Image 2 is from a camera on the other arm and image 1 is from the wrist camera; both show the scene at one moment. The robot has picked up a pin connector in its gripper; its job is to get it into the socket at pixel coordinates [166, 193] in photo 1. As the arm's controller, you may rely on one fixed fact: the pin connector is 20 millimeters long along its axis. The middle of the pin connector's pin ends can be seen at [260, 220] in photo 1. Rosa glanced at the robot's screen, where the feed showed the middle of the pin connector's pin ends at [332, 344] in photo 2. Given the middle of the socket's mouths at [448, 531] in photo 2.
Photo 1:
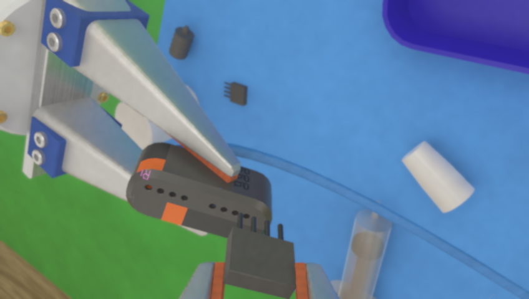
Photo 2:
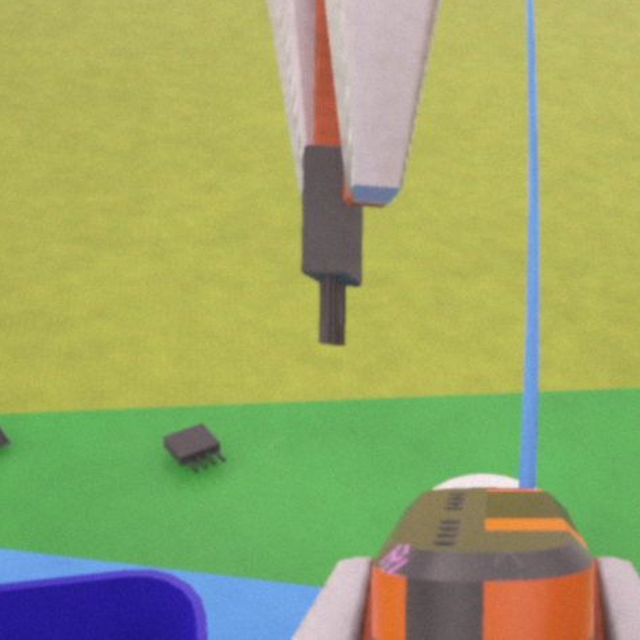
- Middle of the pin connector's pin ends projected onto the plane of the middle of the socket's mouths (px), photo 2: [330, 494]
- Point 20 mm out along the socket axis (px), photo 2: [450, 295]
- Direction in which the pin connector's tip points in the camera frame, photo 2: [-0.01, 1.00, -0.06]
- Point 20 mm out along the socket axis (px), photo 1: [151, 243]
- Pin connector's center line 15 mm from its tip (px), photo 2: [334, 208]

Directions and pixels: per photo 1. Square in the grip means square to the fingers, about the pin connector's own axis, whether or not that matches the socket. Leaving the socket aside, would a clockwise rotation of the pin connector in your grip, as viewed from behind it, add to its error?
Yes

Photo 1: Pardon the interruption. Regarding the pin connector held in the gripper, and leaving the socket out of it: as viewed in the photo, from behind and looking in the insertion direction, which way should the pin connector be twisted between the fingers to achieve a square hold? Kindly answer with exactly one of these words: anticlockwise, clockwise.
anticlockwise
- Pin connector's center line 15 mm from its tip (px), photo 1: [260, 266]

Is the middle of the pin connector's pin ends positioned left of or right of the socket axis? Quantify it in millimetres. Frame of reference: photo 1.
26 mm right
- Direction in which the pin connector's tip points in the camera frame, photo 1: [0.00, -0.54, 0.84]

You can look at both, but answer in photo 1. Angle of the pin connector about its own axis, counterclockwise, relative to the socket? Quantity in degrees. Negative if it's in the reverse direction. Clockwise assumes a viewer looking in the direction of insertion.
1
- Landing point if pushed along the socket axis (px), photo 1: [261, 181]

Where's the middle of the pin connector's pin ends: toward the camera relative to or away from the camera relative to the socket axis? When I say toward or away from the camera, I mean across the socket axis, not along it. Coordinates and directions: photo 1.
Toward

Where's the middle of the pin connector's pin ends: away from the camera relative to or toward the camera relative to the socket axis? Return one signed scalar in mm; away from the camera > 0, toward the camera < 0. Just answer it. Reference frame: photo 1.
-9
